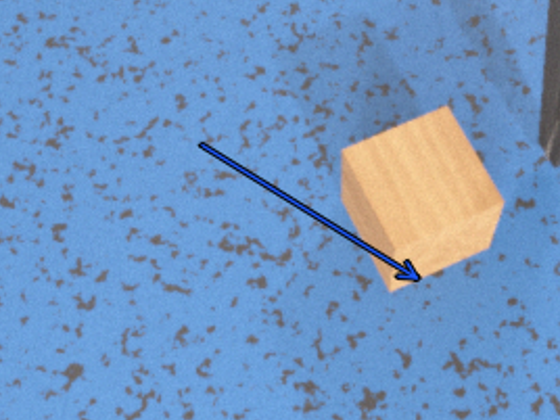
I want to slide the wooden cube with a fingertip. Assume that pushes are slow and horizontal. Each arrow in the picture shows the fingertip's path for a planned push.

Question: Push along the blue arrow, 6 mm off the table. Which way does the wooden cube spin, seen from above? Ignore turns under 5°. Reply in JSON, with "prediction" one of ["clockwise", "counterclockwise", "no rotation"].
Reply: {"prediction": "counterclockwise"}
